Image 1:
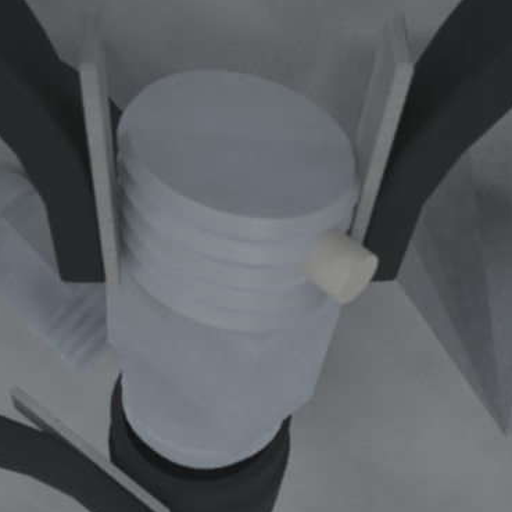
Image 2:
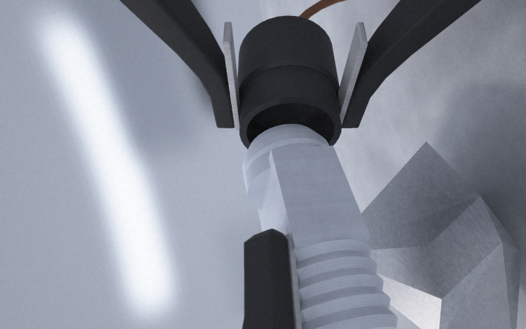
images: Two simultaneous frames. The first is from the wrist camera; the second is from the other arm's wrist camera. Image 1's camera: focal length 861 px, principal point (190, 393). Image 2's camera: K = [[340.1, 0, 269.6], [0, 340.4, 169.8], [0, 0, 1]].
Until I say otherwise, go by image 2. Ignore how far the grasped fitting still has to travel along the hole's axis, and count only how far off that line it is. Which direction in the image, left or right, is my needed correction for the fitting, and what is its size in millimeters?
Right, 2.7 mm
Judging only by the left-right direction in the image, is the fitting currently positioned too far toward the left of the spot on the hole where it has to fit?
Yes
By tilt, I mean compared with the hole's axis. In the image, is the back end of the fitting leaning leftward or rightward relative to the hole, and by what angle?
Rightward, 10°
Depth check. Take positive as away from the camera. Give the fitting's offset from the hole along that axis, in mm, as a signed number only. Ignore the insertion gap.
+2.0
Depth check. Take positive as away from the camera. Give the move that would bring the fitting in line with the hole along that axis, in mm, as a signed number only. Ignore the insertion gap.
-2.0
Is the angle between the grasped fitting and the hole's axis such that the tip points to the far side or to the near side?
Far side
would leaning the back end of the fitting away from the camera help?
yes
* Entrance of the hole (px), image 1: (200, 407)
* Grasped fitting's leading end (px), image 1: (202, 412)
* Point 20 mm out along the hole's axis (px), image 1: (203, 358)
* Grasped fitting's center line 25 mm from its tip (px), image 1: (214, 324)
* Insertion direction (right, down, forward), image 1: [-0.01, 0.44, 0.90]
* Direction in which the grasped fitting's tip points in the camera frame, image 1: [-0.07, 0.59, 0.81]
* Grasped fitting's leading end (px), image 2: (283, 149)
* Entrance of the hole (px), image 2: (290, 133)
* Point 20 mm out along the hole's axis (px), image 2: (293, 184)
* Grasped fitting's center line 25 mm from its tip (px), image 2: (301, 212)
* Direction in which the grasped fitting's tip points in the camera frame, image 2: [-0.19, -0.79, 0.58]
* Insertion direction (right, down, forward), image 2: [-0.02, -0.84, 0.54]
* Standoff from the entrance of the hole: 5.0 mm
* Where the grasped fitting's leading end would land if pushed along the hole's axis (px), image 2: (282, 137)
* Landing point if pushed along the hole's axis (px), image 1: (201, 423)
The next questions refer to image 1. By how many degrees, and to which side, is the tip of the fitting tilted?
3° to the left
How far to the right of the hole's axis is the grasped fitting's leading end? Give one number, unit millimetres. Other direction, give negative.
0.3
